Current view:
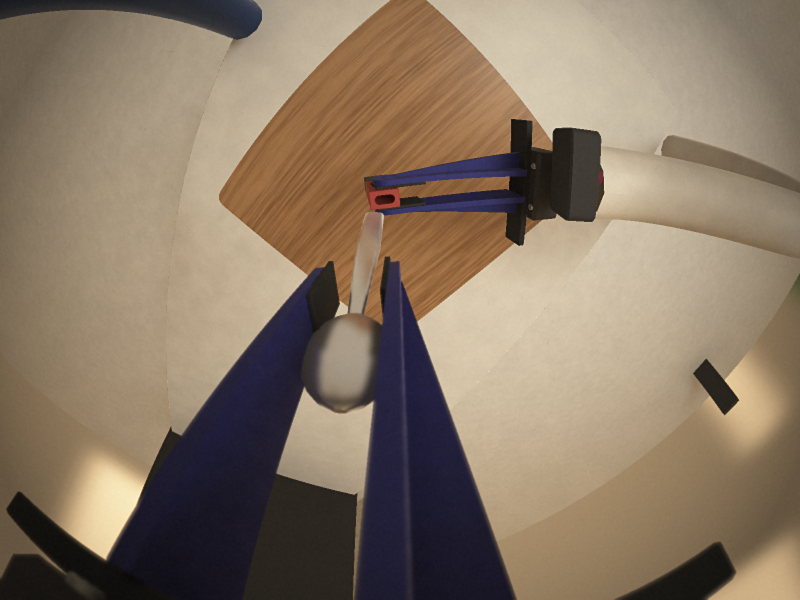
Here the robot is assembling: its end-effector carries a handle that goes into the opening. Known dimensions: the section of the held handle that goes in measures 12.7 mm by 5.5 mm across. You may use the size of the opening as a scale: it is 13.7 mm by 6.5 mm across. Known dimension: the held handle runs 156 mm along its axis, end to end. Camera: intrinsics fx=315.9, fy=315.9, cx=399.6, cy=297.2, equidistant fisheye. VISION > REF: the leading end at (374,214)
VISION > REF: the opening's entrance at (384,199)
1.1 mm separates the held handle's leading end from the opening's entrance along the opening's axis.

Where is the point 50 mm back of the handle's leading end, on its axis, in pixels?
(369,242)

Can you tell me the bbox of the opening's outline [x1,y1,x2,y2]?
[374, 194, 394, 204]

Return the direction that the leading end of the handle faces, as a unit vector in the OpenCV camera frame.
[-0.01, -0.54, 0.84]

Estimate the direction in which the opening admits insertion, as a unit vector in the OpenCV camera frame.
[-0.17, -0.53, 0.83]

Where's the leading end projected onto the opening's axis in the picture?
(385,199)

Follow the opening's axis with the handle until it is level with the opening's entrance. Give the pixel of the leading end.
(374,213)

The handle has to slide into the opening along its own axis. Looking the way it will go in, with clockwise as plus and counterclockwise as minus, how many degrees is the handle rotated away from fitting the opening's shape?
+8°

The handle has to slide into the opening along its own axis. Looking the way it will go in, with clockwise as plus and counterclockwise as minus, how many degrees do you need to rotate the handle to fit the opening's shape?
-8°

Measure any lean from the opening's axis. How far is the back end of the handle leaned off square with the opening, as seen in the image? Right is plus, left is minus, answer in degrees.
-8°

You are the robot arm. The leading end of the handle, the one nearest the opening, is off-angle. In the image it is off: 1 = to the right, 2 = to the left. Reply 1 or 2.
1

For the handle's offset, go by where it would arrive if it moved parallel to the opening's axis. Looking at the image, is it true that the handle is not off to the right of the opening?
Yes

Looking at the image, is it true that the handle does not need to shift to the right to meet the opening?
No

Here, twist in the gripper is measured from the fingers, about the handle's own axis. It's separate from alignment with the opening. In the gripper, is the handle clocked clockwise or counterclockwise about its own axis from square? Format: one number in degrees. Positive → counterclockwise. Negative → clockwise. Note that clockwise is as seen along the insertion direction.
-8

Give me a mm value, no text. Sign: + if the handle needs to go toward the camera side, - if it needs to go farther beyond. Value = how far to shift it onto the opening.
6.8

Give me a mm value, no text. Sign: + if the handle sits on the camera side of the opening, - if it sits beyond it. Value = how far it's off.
-6.8
